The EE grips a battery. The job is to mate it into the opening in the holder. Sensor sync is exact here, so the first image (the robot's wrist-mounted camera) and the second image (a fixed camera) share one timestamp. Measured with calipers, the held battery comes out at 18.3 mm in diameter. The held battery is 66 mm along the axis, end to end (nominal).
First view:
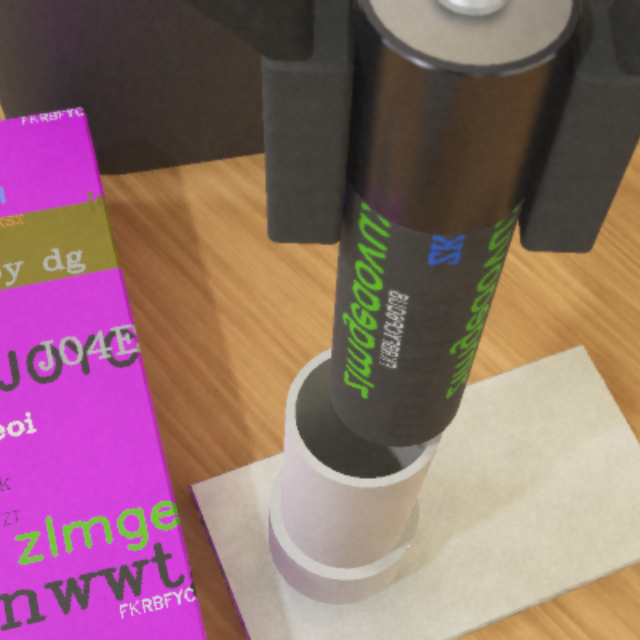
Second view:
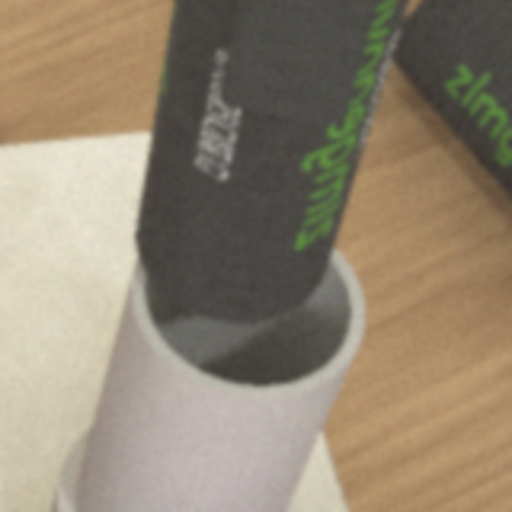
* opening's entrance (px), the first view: (365, 412)
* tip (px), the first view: (395, 388)
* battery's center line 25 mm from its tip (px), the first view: (415, 282)
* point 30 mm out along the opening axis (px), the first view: (390, 299)
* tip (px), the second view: (231, 244)
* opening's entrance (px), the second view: (248, 298)
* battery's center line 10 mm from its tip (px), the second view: (247, 178)
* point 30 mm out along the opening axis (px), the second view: (321, 88)
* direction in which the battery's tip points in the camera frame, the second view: [-0.03, 0.53, 0.85]
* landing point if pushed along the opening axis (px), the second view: (226, 260)
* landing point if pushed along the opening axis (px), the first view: (393, 396)
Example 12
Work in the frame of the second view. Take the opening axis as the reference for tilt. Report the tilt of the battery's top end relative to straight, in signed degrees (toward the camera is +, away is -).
+2°
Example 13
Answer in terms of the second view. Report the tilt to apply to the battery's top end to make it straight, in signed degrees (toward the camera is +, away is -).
-2°
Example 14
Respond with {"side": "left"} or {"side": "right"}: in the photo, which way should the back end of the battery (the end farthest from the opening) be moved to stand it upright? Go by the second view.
{"side": "right"}
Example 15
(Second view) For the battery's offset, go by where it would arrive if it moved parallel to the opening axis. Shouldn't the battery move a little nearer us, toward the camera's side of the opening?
Yes
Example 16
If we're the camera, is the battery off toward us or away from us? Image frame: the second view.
away from us
